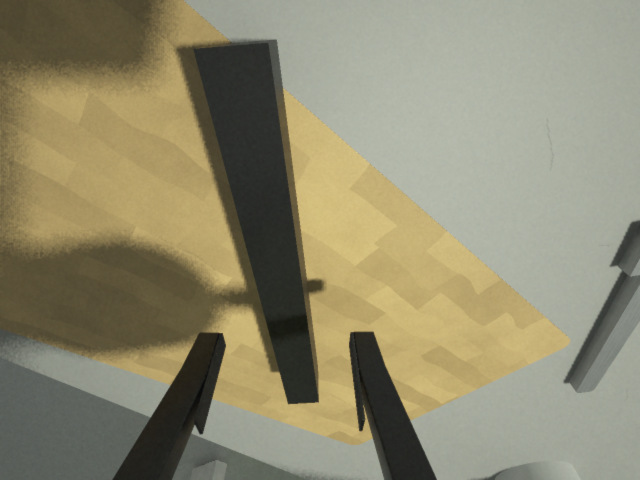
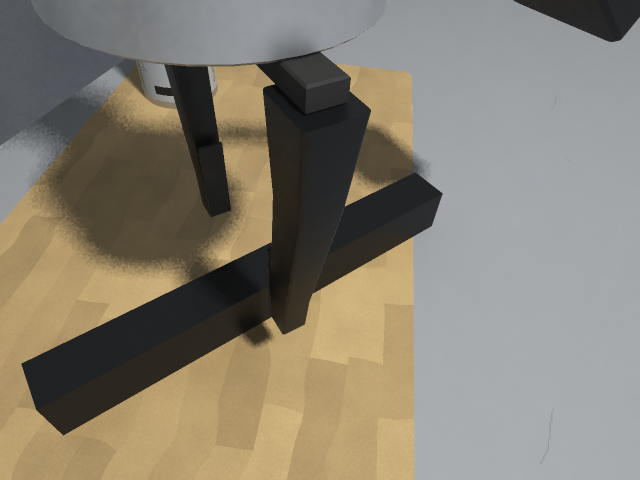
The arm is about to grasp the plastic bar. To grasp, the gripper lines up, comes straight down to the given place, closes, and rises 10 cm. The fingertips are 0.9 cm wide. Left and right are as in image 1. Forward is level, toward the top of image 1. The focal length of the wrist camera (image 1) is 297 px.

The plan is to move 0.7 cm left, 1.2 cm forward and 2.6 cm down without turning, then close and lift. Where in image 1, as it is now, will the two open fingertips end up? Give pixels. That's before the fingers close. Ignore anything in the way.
[218, 278] and [331, 278]

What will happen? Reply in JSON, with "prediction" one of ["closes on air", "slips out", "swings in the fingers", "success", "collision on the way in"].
{"prediction": "success"}

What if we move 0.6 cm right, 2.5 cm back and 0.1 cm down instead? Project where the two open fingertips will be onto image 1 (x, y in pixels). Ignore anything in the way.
[246, 367] and [358, 366]
